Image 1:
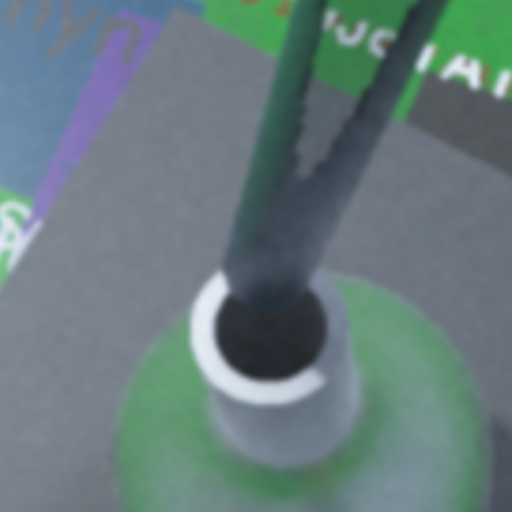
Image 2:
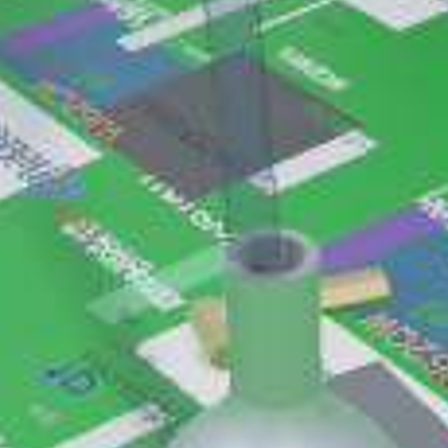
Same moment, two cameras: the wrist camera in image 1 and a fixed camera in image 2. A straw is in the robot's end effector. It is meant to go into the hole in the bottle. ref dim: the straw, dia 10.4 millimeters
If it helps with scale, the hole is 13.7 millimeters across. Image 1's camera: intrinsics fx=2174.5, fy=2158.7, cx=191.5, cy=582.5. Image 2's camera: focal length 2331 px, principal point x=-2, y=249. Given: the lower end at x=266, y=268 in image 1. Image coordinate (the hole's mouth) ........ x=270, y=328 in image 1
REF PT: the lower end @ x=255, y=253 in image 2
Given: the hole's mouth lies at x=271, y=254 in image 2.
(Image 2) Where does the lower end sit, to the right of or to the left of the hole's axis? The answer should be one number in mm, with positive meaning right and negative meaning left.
-3.0
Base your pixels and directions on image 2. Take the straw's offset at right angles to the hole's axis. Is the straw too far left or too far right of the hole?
left
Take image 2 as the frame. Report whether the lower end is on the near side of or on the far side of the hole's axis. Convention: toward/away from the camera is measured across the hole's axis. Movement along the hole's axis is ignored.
near side
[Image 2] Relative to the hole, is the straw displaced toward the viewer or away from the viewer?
Toward the viewer
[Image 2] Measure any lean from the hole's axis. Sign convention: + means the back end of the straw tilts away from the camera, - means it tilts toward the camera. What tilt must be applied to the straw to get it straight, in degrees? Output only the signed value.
-11
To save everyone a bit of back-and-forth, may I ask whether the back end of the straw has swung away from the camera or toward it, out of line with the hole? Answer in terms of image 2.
Away
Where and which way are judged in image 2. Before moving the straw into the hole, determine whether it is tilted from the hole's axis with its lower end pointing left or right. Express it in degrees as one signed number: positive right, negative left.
3
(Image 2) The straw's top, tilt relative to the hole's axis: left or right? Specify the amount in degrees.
left, 3°
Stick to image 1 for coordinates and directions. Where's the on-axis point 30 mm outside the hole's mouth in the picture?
x=249, y=241
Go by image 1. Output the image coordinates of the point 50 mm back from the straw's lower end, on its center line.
x=306, y=163
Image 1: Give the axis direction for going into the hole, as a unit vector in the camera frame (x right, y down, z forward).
[0.11, 0.19, 0.98]
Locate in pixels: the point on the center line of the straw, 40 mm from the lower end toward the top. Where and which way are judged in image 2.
x=236, y=55
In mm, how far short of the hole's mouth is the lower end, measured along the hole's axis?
4.0 mm
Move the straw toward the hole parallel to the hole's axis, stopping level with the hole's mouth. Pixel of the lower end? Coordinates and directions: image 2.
x=256, y=270
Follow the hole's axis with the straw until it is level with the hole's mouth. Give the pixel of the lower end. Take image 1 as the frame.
x=269, y=279
